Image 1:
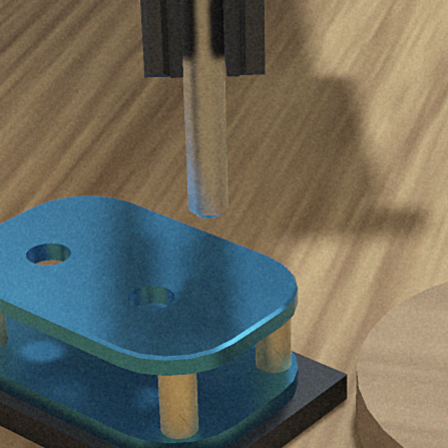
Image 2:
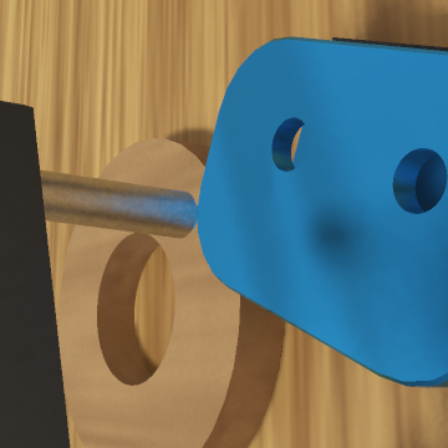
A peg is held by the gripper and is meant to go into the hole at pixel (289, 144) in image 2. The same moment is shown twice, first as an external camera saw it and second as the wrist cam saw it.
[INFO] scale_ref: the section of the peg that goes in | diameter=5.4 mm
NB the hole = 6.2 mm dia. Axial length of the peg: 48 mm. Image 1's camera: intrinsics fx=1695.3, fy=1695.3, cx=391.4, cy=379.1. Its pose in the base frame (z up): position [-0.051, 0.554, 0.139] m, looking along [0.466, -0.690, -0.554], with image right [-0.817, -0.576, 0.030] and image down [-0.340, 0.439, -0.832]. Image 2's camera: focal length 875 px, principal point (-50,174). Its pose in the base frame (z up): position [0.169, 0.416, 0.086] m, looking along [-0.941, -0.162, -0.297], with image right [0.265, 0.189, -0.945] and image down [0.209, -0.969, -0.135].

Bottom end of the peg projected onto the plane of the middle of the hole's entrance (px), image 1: (210,272)
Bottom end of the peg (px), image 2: (189,215)
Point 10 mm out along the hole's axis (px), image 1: (147,232)
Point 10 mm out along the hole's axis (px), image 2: (214,131)
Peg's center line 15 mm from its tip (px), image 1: (205,109)

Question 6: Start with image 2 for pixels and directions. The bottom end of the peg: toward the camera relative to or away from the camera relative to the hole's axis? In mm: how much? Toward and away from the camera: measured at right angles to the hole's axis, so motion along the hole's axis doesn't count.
3.0 mm away

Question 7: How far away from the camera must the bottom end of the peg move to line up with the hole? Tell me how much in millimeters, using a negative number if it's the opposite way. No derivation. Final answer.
-3.0
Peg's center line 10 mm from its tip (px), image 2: (111,204)
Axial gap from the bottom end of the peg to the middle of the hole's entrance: 9.3 mm
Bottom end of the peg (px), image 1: (208,212)
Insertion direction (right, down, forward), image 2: [0.95, 0.13, 0.30]
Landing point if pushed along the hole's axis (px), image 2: (258,225)
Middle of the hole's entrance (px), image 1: (151,297)

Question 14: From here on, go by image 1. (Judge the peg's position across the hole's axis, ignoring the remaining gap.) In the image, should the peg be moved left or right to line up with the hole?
Left

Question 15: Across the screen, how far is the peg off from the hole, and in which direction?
8.1 mm to the right

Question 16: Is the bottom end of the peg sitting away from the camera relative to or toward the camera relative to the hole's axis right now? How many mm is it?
6.2 mm away

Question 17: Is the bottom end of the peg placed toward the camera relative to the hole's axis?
No
